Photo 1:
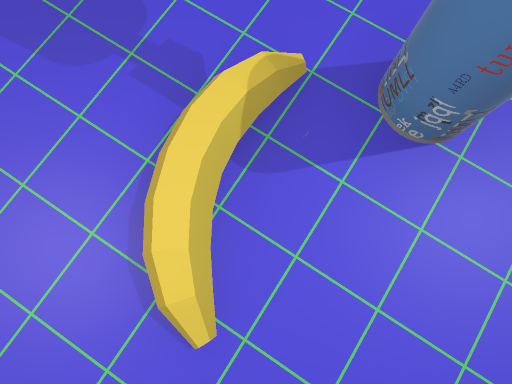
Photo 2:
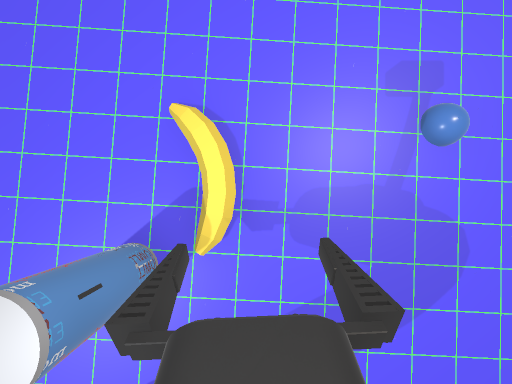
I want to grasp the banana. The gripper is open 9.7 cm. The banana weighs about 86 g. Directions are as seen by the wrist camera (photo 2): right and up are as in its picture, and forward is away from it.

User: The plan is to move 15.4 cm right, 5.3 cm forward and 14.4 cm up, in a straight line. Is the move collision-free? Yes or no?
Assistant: Yes

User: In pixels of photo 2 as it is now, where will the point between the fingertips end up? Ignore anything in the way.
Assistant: [412, 87]
